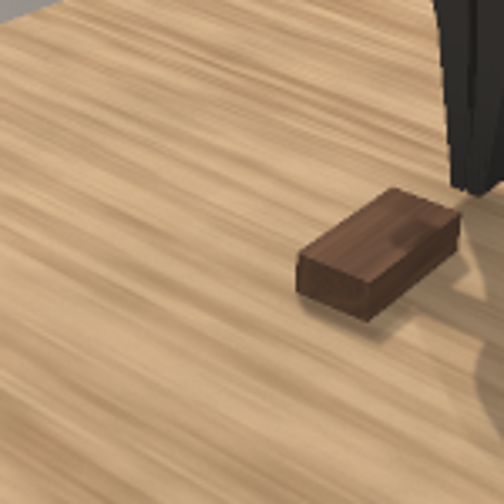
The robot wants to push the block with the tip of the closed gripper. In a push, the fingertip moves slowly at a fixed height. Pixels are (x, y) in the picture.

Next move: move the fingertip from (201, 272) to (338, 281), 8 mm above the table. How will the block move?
It slides, and turns counterclockwise by about 25° (seen from above).
